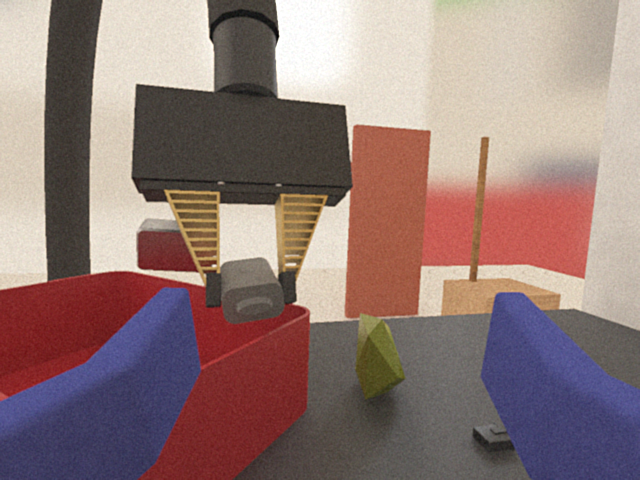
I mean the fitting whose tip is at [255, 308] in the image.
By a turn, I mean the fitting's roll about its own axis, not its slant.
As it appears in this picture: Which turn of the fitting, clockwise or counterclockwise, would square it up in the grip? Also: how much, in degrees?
clockwise, 7°
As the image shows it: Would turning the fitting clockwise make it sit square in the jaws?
yes
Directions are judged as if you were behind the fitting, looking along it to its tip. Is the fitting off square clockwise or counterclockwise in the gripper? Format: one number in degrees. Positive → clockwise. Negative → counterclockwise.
7
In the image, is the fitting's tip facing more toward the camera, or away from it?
toward
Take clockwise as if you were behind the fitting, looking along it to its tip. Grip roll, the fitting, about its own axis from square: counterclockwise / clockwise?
clockwise
